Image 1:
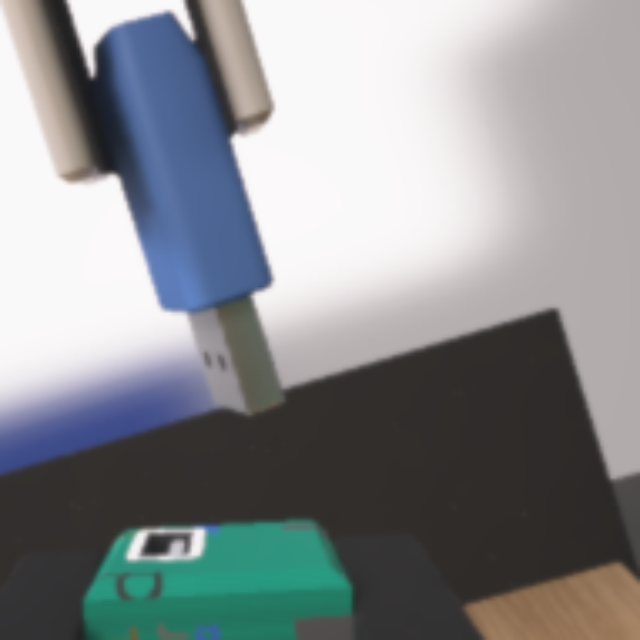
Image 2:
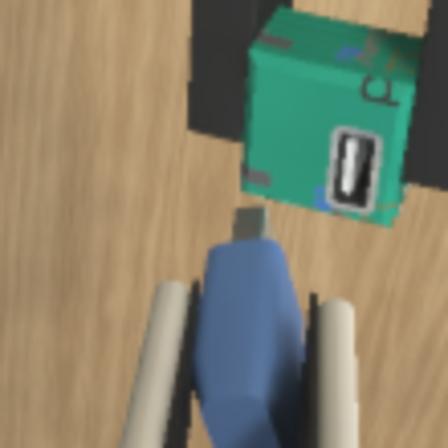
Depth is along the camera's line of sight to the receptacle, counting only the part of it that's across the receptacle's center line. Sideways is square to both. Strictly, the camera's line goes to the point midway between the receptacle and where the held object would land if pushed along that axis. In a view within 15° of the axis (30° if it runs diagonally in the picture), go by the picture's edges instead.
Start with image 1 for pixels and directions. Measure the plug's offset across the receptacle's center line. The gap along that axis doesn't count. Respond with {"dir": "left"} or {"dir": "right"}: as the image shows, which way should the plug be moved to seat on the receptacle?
{"dir": "left"}
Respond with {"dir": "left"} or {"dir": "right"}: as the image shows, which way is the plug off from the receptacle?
{"dir": "right"}
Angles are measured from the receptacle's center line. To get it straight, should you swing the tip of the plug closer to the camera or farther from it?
closer
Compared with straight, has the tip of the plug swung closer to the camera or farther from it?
farther
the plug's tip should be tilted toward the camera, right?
yes
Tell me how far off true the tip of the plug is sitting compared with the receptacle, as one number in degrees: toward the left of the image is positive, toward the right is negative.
-15°
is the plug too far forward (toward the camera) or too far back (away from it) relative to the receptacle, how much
too far back, 6 mm
